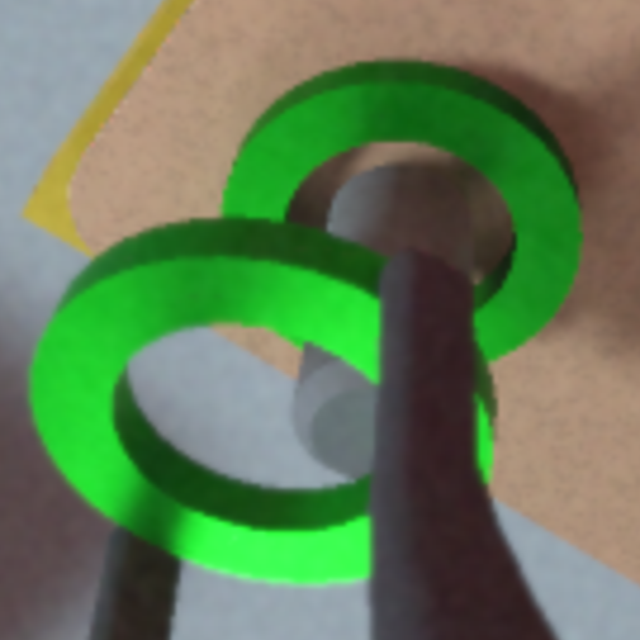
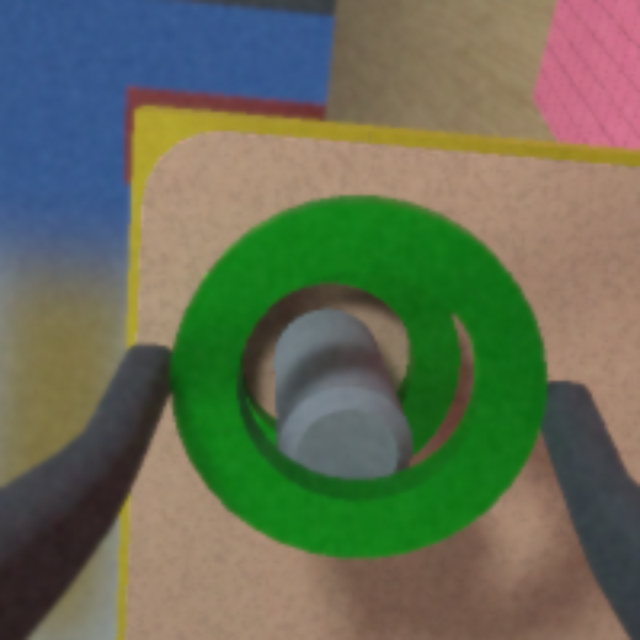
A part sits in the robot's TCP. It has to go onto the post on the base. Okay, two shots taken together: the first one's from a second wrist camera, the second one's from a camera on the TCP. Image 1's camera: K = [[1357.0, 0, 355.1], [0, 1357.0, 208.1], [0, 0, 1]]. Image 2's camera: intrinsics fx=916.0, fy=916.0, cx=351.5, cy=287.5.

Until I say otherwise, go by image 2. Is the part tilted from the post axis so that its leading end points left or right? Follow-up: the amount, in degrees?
5° right

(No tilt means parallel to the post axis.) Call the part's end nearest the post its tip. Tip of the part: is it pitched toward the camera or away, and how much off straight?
Away, 2°

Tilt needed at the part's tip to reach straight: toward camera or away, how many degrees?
Toward, 2°

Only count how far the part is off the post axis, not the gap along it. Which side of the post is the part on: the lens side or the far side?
the lens side

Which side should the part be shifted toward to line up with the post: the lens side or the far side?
the far side

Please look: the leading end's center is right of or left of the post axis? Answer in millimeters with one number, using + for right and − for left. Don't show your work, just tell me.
3.5

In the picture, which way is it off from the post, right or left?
right
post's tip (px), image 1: (374, 436)
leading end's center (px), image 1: (270, 391)
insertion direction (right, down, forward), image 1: [0.10, -0.56, 0.82]
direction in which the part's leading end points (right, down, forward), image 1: [0.15, -0.62, 0.77]
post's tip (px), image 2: (347, 457)
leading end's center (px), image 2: (358, 372)
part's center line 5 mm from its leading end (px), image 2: (358, 389)
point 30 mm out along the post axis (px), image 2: (379, 616)
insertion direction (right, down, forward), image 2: [-0.10, -0.26, 0.96]
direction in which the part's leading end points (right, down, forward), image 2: [0.00, -0.25, 0.97]
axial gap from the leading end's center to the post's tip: 2.0 mm
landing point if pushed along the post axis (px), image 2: (356, 366)
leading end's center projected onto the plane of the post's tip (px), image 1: (273, 376)
